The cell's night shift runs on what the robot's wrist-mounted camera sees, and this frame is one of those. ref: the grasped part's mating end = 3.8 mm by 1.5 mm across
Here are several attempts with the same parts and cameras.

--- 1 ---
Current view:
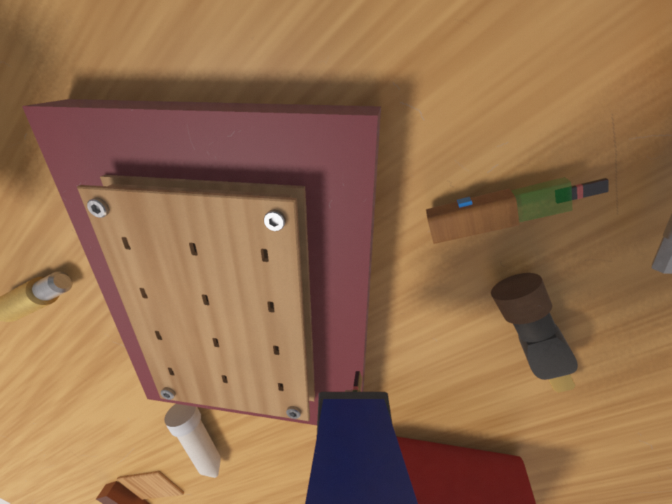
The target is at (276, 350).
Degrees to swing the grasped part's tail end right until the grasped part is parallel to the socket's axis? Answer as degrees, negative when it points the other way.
0

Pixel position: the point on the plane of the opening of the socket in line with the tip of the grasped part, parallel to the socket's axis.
(360, 364)

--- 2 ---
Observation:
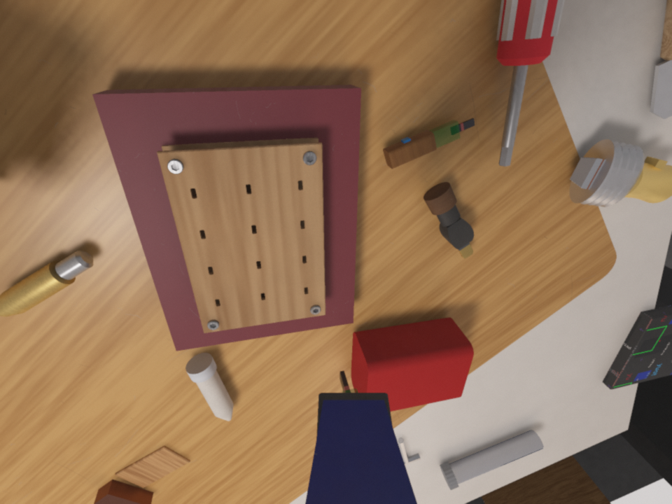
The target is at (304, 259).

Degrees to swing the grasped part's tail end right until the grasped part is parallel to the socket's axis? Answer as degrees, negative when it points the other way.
0

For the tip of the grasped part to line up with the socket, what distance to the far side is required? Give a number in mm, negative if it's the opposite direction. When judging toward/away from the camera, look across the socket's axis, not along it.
-1.8

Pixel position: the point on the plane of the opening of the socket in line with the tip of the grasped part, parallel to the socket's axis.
(308, 261)

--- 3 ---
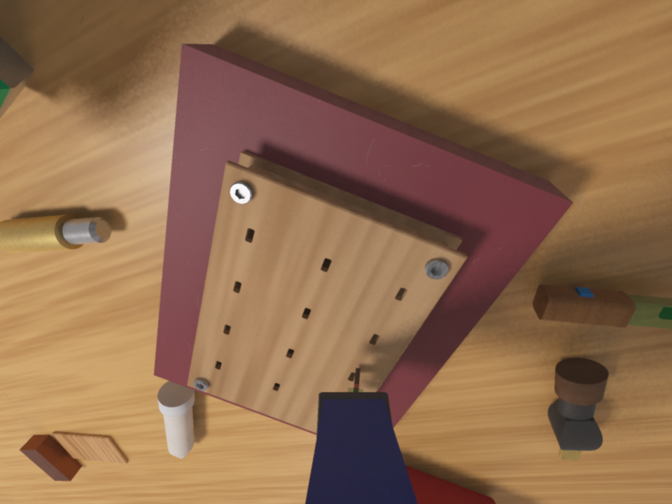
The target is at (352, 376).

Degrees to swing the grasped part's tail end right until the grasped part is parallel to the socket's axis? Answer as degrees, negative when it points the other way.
-2

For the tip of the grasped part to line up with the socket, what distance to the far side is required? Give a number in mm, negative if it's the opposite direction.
4.3

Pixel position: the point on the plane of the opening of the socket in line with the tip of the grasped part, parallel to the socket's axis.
(358, 368)

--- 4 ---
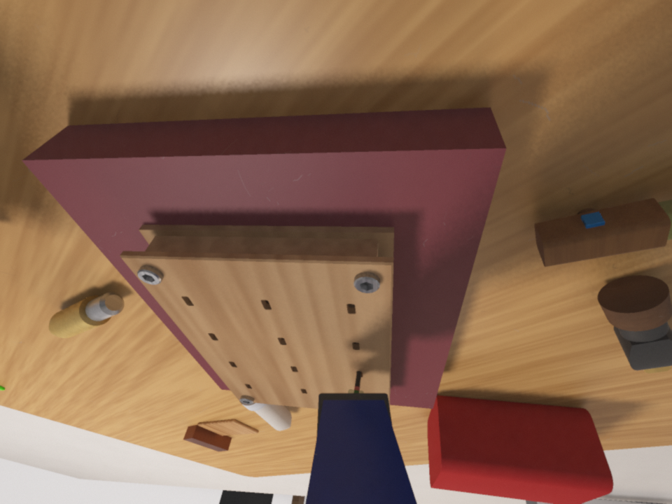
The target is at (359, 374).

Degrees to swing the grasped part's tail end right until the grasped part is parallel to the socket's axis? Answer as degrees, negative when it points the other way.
2

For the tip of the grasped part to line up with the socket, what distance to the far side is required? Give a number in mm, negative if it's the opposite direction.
1.1

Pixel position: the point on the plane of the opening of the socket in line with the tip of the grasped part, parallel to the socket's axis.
(359, 372)
